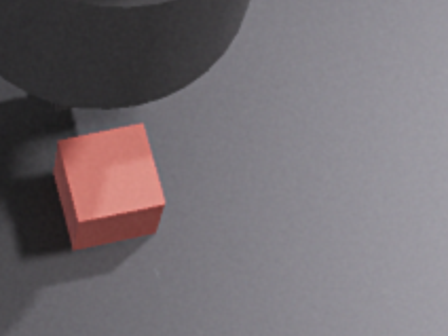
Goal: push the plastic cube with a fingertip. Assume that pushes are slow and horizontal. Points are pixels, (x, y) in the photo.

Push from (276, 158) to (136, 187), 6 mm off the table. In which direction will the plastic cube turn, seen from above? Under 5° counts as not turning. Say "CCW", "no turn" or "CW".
no turn

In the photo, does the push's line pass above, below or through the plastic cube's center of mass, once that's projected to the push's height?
Through it

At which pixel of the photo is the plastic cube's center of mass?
(107, 187)
